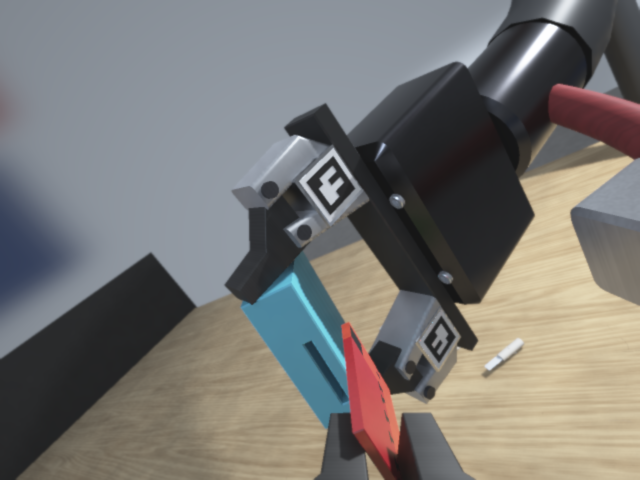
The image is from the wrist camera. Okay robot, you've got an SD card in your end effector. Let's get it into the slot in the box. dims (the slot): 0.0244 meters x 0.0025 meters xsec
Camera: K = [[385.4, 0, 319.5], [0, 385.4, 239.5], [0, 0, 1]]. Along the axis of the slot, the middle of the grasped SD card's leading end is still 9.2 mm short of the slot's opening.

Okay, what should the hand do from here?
Move the SD card 10.8 mm left and 11.8 mm to the far side. Then slide it straight in.
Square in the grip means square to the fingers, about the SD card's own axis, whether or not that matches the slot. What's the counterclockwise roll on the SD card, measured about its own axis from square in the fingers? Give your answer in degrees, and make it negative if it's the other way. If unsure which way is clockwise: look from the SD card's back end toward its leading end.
28
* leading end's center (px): (366, 358)
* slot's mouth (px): (327, 374)
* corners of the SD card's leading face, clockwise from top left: (341, 324), (349, 321), (389, 389), (381, 392)
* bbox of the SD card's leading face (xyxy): [341, 321, 389, 392]
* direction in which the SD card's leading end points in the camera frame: [-0.01, -0.37, 0.93]
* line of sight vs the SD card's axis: 39°
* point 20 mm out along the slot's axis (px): (330, 431)
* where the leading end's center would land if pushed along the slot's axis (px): (362, 336)
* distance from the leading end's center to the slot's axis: 16.0 mm
